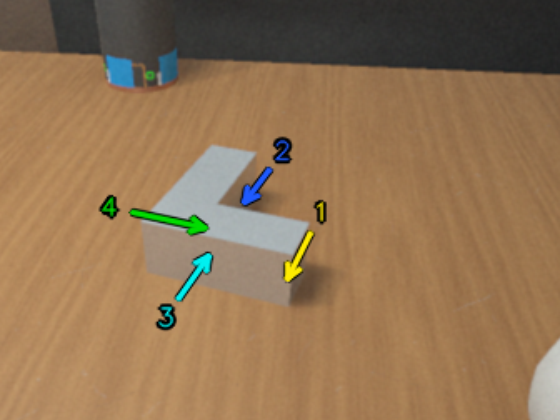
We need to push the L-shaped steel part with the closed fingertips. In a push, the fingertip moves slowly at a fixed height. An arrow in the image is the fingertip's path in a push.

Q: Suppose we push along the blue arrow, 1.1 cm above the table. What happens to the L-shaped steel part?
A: It slides along with almost no turn.
